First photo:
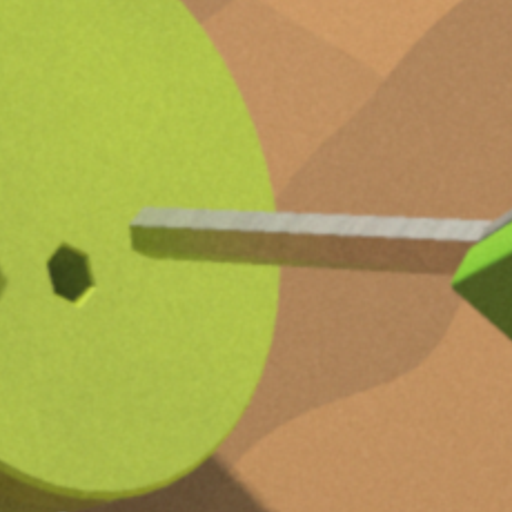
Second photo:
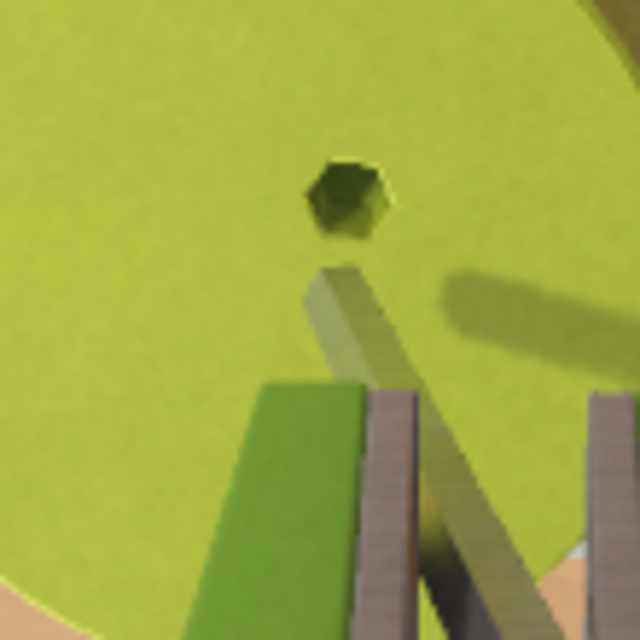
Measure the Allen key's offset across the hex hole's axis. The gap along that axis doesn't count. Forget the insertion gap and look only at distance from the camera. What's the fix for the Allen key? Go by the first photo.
Move it away from the camera.
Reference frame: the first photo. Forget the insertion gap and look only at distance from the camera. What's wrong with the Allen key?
Too close to the camera.
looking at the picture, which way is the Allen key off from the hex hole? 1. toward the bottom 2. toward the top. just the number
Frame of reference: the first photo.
2
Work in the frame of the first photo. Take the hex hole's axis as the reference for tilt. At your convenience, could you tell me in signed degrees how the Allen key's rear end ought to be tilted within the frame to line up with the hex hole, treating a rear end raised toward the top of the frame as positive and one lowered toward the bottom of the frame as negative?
+15°
